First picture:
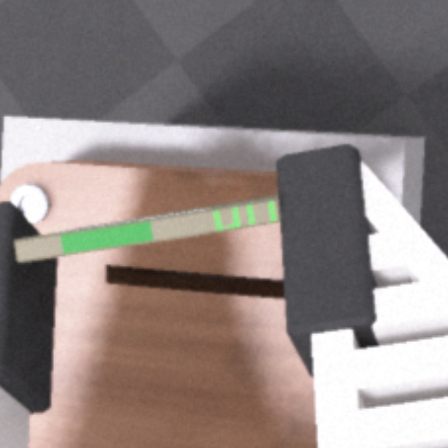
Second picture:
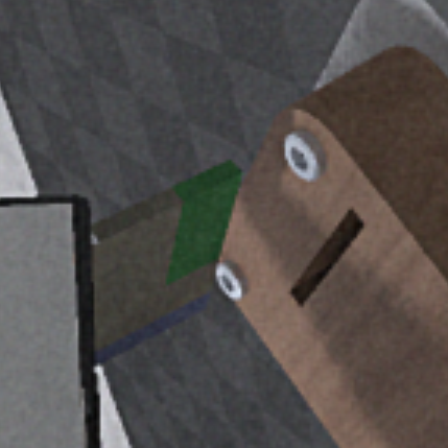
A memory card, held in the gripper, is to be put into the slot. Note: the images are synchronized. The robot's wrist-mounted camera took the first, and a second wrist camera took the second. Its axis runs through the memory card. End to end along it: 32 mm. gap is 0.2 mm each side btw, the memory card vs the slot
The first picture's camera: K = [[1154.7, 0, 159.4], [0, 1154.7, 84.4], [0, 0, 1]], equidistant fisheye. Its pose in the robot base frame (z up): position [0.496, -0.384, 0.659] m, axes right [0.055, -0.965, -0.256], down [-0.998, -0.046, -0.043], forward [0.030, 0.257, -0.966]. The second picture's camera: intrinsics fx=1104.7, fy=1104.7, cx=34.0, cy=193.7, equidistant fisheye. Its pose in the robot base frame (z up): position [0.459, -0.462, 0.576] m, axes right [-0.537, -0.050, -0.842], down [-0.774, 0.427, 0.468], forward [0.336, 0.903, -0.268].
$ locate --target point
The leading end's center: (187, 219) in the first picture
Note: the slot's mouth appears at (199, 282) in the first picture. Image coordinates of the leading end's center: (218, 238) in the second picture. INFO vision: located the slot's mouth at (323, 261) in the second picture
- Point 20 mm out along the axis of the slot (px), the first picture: (157, 305)
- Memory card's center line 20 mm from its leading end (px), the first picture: (163, 226)
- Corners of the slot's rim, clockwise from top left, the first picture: (106, 264), (298, 280), (296, 300), (105, 283)
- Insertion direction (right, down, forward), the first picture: [0.26, 0.04, 0.97]
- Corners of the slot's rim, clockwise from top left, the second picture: (351, 206), (365, 225), (300, 307), (288, 291)
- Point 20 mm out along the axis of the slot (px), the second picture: (177, 356)
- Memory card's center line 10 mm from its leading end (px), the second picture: (143, 277)
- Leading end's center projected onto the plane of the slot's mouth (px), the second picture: (278, 201)
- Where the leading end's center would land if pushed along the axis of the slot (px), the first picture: (203, 214)

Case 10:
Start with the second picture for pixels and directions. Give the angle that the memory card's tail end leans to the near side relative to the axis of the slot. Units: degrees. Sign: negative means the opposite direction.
6

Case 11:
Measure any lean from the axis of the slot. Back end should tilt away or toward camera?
away

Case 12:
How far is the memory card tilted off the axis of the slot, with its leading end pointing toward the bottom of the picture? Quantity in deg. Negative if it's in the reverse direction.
4

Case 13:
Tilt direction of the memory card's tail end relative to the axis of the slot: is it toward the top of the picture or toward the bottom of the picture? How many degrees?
4° up

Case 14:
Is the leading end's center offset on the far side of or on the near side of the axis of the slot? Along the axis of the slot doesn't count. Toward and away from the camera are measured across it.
Far side

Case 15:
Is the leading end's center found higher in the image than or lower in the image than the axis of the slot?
Higher

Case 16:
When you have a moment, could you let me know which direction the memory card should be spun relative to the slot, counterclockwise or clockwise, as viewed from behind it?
Clockwise

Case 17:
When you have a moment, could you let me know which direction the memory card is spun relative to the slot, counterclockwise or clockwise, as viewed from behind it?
Counterclockwise

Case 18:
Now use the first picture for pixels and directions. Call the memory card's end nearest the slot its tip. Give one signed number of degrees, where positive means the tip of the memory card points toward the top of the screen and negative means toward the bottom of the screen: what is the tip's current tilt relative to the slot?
-2

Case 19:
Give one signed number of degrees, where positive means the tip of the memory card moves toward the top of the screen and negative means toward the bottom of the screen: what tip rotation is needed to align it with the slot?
2
